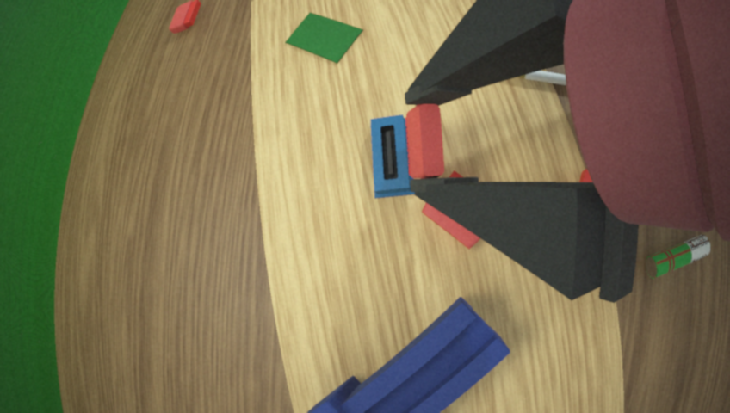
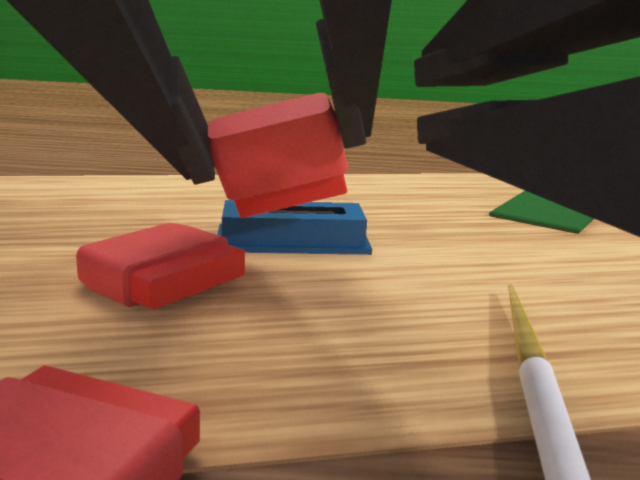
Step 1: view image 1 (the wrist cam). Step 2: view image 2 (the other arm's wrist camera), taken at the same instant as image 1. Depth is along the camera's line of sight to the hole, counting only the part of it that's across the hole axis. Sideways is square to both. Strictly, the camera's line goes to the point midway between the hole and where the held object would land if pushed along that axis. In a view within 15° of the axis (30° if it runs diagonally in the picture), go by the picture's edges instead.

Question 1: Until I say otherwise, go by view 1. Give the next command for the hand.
Tilt the grasped part's tail end 15 degrees left and 23 degrees to the far side, pivoting on its bottom. Move the grasped part 15 mm left and 6 mm to the far side. Then slide it straight in.
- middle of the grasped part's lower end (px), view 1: (414, 145)
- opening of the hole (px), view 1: (389, 151)
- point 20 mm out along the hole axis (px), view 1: (382, 139)
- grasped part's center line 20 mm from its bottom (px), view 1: (425, 141)
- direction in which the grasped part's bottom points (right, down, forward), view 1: [-0.14, -0.08, 0.99]
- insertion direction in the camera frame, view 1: [0.26, 0.18, 0.95]
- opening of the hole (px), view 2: (293, 209)
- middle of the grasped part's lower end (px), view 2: (292, 198)
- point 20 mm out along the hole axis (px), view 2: (295, 150)
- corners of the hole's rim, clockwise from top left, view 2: (242, 204), (343, 207), (346, 214), (241, 212)
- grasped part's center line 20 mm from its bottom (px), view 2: (276, 145)
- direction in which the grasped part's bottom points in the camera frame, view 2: [0.20, 0.73, 0.65]
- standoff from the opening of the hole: 8 mm
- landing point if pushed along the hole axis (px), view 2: (291, 223)
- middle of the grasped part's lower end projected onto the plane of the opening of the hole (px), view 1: (415, 150)

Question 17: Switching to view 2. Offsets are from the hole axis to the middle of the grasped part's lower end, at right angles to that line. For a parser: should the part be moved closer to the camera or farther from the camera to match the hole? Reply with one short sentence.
It should be moved farther from the camera.

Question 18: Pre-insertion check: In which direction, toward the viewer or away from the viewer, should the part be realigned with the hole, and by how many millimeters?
Away from the viewer, 16 mm
